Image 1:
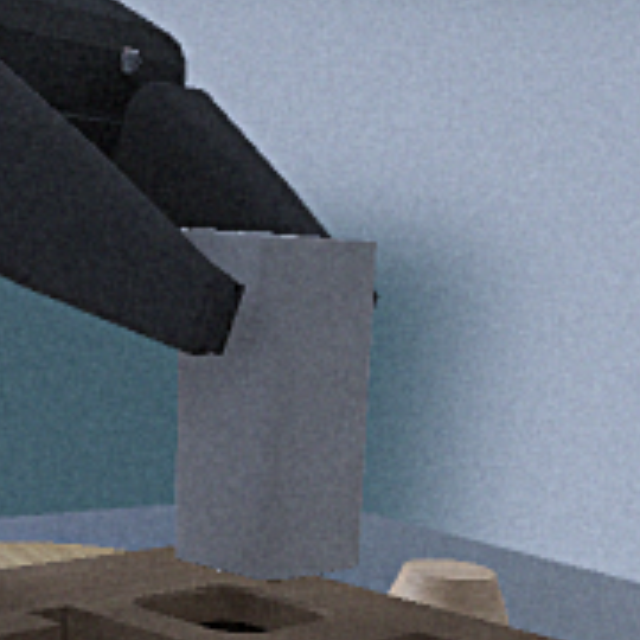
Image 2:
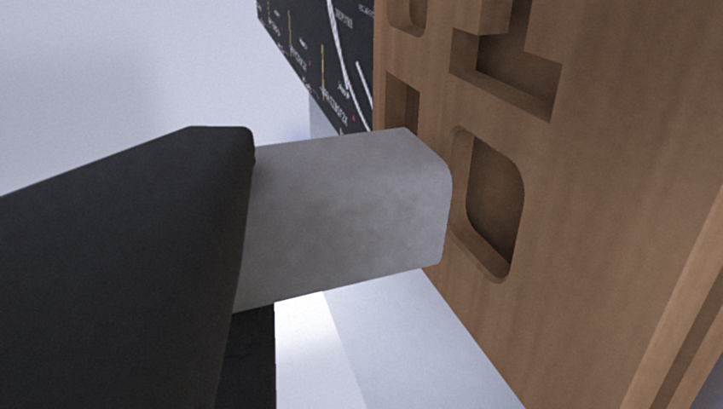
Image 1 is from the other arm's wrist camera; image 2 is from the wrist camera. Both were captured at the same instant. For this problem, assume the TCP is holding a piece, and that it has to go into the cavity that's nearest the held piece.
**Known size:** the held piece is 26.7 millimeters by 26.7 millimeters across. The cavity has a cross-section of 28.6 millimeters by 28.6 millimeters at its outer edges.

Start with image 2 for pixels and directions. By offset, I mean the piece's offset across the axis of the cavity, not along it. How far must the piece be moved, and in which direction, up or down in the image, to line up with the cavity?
4 mm down

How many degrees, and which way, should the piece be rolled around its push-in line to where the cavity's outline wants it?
2° counterclockwise.

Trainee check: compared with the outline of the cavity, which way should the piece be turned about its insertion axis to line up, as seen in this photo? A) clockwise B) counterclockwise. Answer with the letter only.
B

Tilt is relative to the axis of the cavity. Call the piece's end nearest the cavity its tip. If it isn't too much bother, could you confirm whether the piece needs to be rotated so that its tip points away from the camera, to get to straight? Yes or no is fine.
No

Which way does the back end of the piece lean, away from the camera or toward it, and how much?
Toward the camera, 2 degrees.

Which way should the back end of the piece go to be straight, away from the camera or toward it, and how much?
Away from the camera, 2 degrees.

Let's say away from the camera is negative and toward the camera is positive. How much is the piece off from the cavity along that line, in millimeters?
-6 mm

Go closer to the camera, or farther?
Closer.
